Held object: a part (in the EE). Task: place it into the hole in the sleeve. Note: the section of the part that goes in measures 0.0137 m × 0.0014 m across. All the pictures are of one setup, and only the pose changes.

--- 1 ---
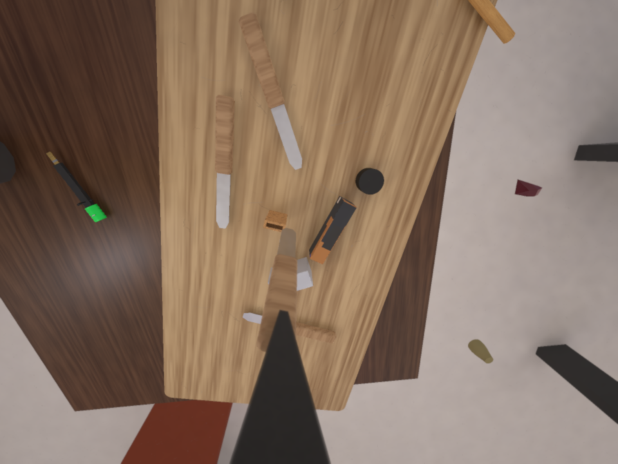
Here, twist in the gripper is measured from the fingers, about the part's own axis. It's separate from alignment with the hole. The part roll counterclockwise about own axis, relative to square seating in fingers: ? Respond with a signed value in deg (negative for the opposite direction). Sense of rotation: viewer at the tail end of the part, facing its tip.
0

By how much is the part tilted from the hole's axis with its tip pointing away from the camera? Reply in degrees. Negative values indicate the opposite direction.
-3

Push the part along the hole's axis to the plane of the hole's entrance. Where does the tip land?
[289, 226]

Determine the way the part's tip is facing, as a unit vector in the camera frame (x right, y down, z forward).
[-0.04, -0.39, 0.92]

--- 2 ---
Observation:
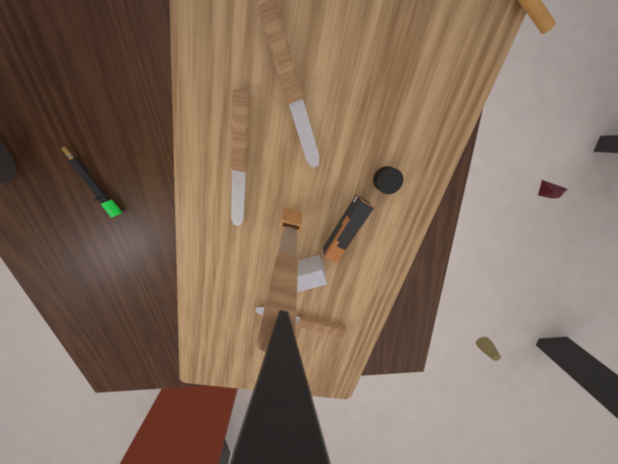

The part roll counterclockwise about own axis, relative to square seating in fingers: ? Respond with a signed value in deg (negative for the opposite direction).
0

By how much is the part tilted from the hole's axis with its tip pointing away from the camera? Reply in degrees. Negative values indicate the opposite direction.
0

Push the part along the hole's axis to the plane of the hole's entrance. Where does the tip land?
[290, 226]

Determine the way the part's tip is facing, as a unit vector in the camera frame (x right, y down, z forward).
[-0.03, -0.40, 0.92]

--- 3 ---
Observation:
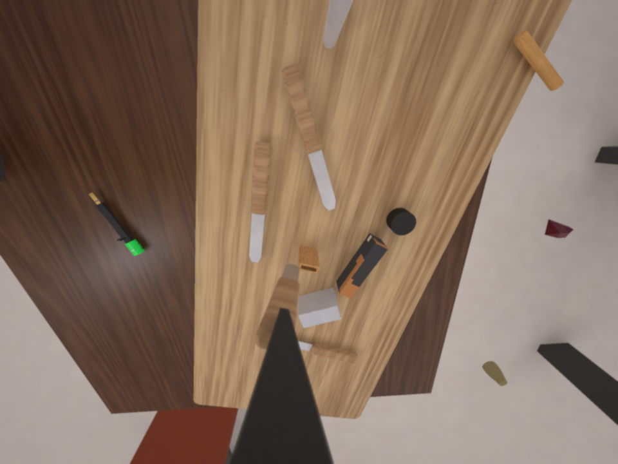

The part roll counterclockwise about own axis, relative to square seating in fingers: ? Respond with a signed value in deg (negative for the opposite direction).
1

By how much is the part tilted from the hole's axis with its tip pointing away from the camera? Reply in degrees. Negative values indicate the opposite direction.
18

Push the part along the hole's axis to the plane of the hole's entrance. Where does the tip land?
[293, 264]

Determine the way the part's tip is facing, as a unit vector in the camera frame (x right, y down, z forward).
[-0.01, -0.10, 1.00]

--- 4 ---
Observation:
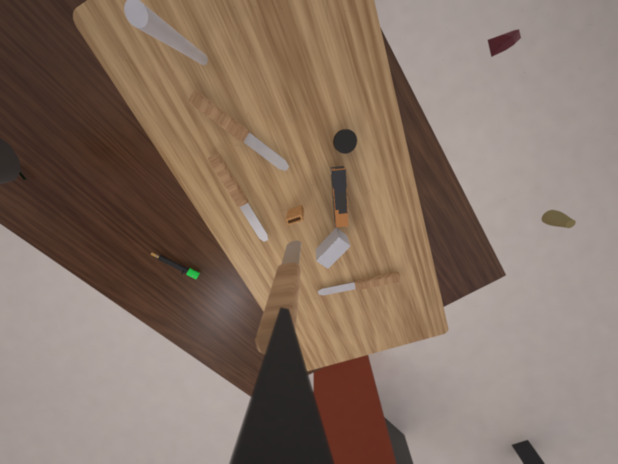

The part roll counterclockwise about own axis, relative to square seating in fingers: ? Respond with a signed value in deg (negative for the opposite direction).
26

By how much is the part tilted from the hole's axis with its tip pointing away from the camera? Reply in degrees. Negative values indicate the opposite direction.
7

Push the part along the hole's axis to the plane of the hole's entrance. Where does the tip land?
[297, 219]

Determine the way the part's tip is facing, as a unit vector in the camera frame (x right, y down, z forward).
[0.00, -0.29, 0.96]

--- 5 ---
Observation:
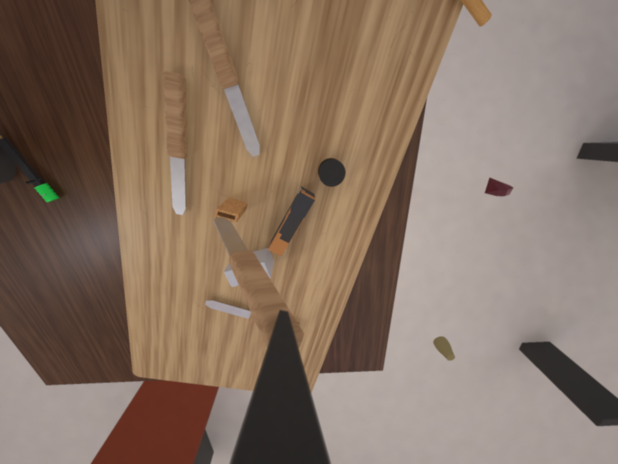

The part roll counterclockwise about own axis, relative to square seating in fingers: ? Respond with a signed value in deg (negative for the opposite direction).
-2

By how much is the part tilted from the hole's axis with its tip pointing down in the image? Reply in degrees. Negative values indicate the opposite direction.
-8

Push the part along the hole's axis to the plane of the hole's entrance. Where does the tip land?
[227, 210]

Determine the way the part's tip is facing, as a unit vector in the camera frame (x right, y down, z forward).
[-0.51, -0.47, 0.72]

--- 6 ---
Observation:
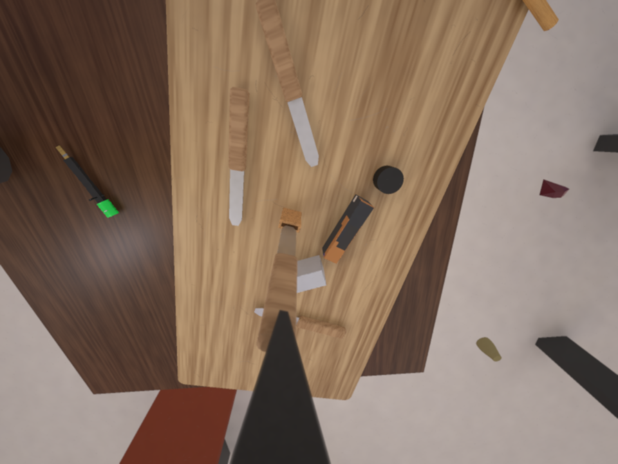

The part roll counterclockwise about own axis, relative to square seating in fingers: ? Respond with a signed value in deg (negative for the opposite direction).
0

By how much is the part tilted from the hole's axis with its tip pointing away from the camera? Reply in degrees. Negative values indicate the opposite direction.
0

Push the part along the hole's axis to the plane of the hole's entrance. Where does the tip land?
[289, 226]

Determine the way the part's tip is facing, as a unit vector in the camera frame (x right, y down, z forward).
[-0.04, -0.41, 0.91]

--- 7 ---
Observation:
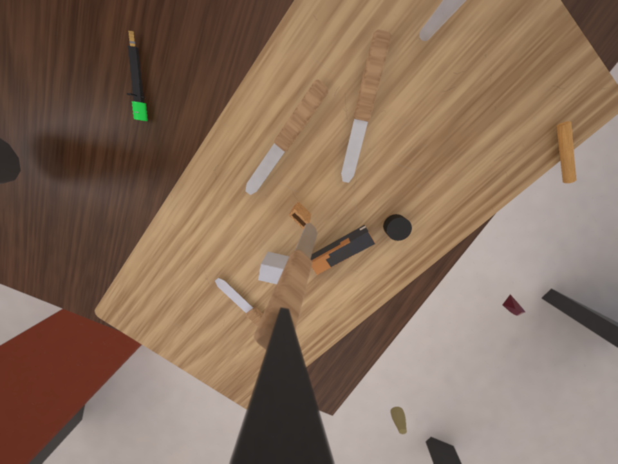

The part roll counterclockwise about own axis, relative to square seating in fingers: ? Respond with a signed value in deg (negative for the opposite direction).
-29

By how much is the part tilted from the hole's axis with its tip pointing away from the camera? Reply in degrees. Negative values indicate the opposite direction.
-7

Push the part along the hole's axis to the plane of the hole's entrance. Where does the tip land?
[313, 222]

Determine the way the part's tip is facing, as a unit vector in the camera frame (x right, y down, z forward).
[0.15, -0.41, 0.90]

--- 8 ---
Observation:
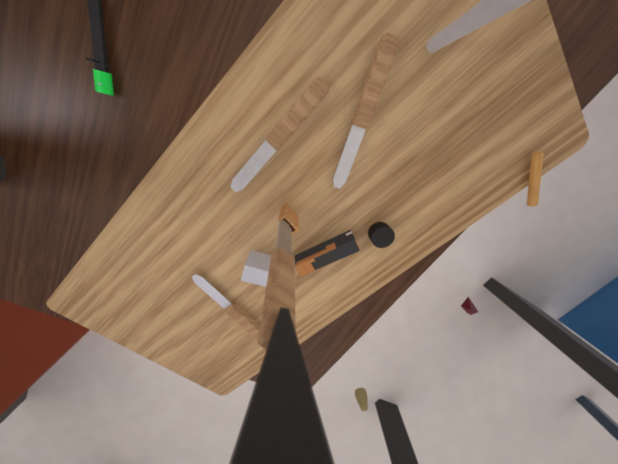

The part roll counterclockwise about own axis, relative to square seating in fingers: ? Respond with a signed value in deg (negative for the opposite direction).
-28

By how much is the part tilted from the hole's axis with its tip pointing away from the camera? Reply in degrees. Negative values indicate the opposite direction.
-1

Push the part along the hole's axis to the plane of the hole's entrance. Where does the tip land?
[285, 221]

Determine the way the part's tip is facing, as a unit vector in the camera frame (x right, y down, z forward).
[-0.07, -0.44, 0.90]
